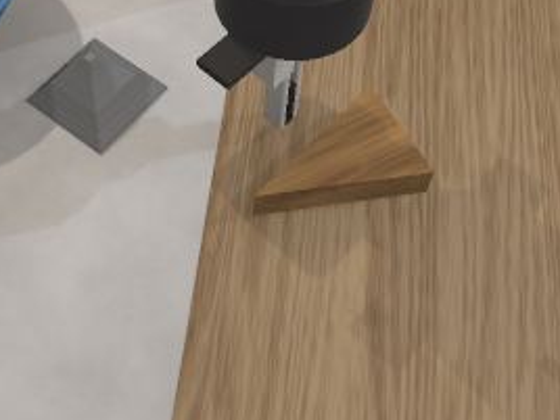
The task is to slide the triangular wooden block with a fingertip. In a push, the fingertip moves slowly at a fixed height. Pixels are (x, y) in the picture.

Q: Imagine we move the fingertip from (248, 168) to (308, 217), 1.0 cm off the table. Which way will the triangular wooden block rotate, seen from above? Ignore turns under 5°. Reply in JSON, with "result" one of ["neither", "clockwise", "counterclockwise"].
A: {"result": "counterclockwise"}
